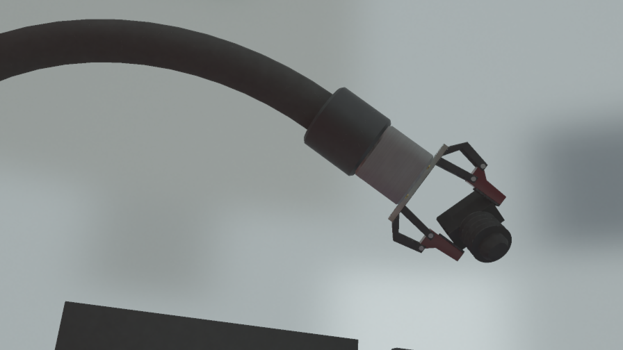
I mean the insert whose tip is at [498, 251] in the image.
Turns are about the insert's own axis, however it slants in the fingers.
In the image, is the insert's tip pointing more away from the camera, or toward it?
toward

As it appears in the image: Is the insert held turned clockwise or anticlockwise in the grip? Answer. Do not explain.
clockwise

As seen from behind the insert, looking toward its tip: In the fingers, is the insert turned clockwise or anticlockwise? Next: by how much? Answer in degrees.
anticlockwise, 16°

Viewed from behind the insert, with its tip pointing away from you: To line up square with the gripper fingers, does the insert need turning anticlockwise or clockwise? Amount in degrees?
clockwise, 16°

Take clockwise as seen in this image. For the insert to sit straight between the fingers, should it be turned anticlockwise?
yes
